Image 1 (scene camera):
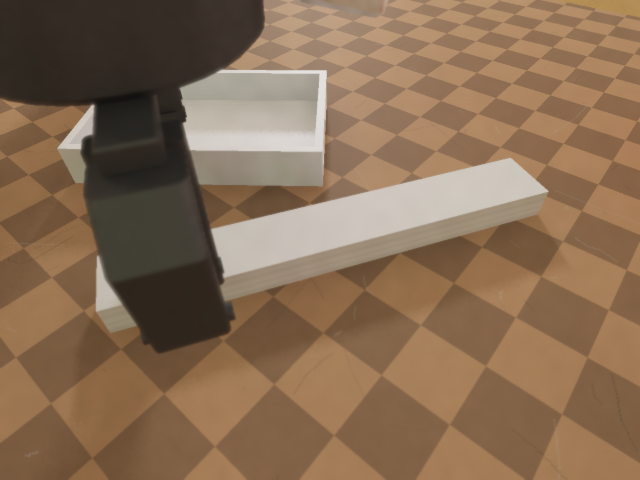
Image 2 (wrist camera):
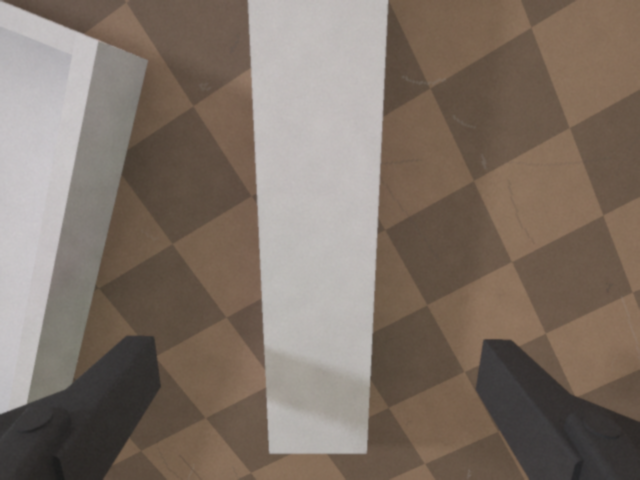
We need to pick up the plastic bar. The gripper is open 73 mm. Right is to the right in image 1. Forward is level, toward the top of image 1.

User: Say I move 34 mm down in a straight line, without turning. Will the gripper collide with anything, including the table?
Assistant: Yes.
